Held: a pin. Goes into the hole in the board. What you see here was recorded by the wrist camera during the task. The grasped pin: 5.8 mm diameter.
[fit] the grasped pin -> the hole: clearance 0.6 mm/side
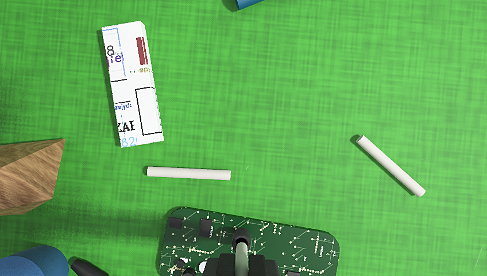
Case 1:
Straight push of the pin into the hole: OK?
Yes. It's lined up and straight, so guide it straight in.
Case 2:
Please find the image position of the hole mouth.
(241, 244)
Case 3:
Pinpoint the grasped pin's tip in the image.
(241, 247)
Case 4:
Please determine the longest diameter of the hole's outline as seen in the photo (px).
13
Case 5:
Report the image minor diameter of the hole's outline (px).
13
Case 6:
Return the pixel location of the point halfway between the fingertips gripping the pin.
(241, 270)
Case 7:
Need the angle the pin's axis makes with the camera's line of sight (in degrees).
19
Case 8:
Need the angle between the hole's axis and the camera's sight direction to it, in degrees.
18
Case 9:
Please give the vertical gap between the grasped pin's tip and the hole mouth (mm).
4.3
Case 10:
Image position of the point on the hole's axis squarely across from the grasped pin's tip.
(241, 247)
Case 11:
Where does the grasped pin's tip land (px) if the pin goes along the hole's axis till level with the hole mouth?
(241, 245)
